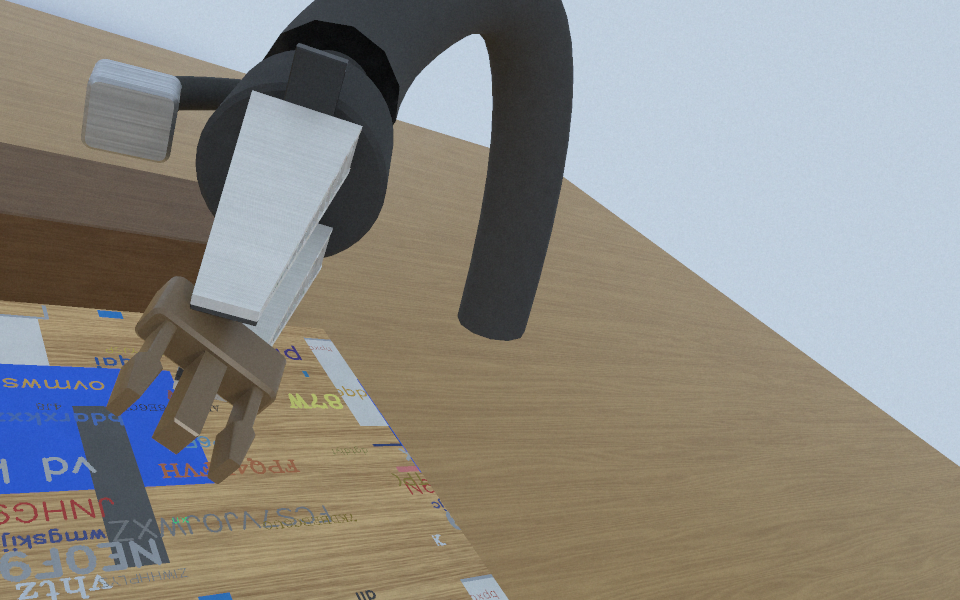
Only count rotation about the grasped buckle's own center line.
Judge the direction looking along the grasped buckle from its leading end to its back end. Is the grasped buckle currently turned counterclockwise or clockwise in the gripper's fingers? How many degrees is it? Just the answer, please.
Clockwise, 29°

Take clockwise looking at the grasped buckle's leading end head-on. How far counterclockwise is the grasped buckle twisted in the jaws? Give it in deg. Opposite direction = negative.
-29
